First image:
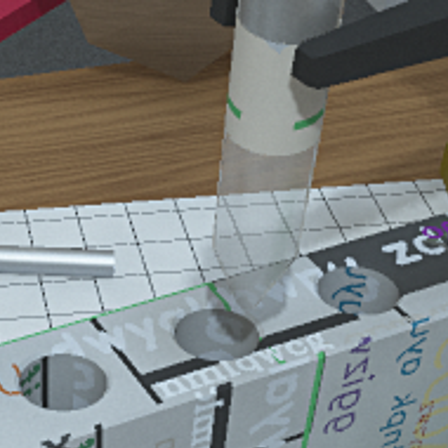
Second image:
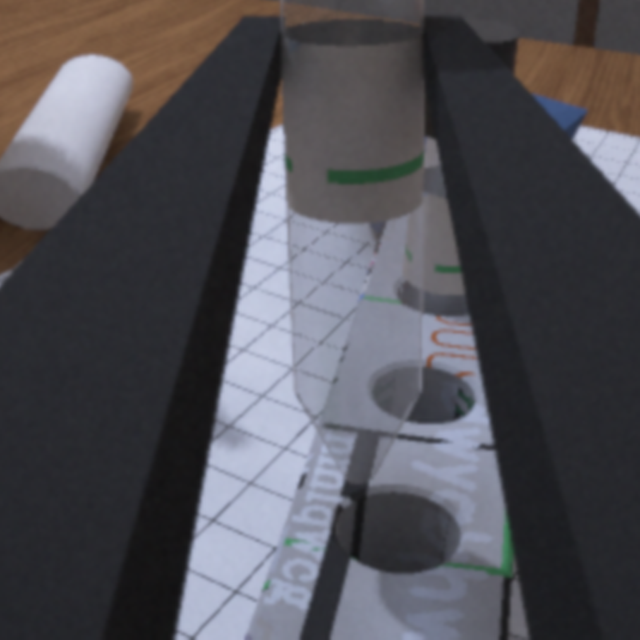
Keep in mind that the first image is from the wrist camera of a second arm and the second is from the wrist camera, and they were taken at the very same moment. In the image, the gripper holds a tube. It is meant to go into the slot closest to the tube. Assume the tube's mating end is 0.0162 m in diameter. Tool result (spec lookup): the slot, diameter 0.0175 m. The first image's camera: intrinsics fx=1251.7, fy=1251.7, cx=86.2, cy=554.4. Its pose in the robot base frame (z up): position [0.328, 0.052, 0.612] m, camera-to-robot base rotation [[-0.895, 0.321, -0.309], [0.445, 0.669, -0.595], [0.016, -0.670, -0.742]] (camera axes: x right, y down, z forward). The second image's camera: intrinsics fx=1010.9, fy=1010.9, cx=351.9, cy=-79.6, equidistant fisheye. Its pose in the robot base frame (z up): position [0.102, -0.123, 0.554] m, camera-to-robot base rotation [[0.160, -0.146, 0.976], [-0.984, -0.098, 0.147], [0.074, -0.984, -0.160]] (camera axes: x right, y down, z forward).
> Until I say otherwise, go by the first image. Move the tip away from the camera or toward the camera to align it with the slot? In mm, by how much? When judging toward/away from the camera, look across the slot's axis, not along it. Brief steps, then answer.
The first image: tip at (246, 302), slot at (217, 331)
The second image: tip at (359, 475), slot at (399, 527)
Let g be the gap along the axis, d the offset away from the first image's camera, and s the offset to the right in the first image
s ≈ 5.2 mm
In the first image it looks 6.0 mm out along the axis: 0.79 g + 0.61 d - 0.01 s = 6.0
In the second image it looks 6.4 mm out along the axis: 0.73 g - 0.41 d - 0.55 s = 6.4
Solving: g = 10.6 mm, d = -3.8 mm
Answer: 3.8 mm away
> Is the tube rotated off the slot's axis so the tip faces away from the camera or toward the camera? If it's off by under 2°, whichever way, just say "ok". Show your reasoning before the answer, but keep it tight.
Tip at (246, 302)
50 mm back along its center line: (280, 75)
If it were straight, that would be at (280, 56)
The difference has a component of 17.0 px toward the camera
At about 2.88 px/mm, that's 17.0 / 2.88 = 5.9 mm
Its top leans asin(5.9 / 50) = 7° that way, so its tip points away from the camera
Answer: Away
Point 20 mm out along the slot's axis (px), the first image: (226, 248)
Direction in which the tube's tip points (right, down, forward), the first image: [0.00, 0.58, 0.82]
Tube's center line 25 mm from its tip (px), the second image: (356, 314)
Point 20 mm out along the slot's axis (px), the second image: (413, 418)
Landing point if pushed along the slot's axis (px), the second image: (353, 529)
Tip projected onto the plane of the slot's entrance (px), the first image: (241, 345)
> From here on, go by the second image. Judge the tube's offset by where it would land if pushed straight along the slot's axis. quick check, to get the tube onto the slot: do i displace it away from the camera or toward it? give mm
away from the camera, 1.7 mm
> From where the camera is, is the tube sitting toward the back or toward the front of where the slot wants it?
front
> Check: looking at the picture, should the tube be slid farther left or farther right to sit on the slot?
Farther right
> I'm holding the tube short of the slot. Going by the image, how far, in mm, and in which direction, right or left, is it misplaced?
6.2 mm, left
